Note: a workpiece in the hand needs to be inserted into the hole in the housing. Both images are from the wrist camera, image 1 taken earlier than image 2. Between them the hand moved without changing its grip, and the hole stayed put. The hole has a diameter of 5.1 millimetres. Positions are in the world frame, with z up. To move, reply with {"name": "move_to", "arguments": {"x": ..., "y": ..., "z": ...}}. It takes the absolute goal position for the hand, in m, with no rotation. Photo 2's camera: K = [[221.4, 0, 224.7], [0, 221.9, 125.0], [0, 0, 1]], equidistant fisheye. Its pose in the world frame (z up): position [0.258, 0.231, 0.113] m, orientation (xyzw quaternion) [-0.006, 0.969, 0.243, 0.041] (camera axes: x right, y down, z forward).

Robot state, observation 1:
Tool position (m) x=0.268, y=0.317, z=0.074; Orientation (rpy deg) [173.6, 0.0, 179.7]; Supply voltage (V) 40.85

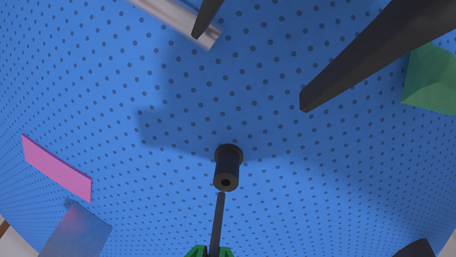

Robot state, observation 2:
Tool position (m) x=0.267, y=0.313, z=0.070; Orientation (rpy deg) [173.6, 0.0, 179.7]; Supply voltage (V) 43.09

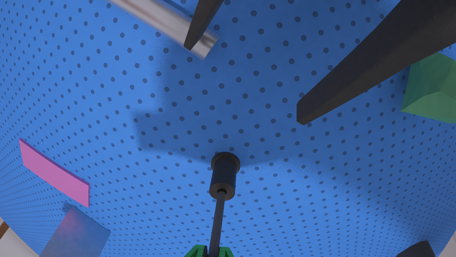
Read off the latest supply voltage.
43.09 V
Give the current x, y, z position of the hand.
x=0.267, y=0.313, z=0.070
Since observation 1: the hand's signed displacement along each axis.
x=-0.001, y=-0.004, z=-0.004
